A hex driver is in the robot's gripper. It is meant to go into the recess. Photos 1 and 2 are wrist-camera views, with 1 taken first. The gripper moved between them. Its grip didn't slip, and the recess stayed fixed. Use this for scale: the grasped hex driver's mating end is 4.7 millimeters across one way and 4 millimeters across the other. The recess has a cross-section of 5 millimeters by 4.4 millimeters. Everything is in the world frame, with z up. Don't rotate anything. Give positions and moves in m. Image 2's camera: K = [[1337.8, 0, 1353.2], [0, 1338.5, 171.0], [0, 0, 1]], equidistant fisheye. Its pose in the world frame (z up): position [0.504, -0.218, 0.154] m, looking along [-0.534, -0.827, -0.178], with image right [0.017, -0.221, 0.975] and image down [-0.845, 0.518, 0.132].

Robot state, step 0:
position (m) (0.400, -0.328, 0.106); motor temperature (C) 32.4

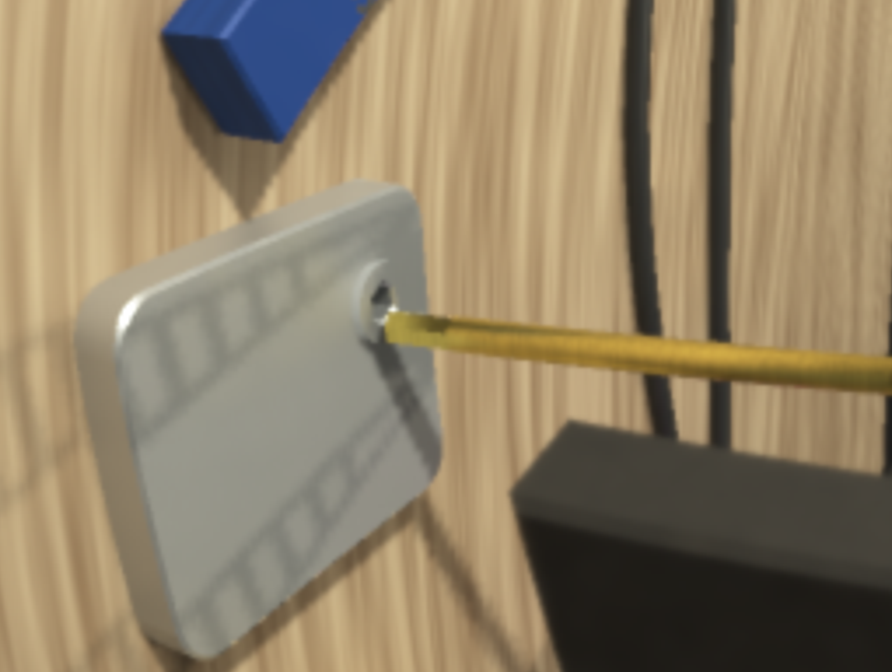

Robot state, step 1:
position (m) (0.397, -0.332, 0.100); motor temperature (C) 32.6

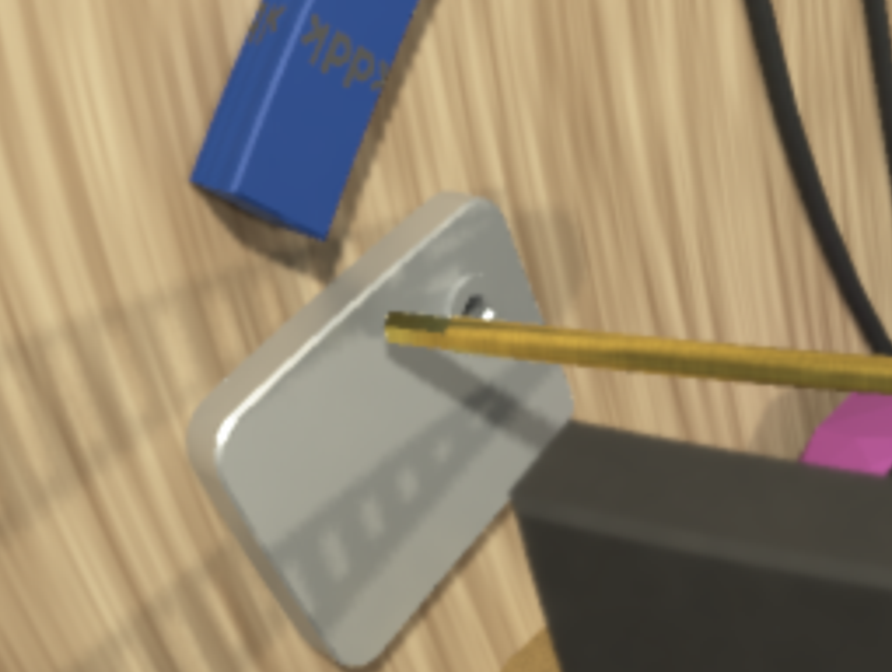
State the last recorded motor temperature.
32.6 C

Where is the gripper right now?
(0.397, -0.332, 0.100)
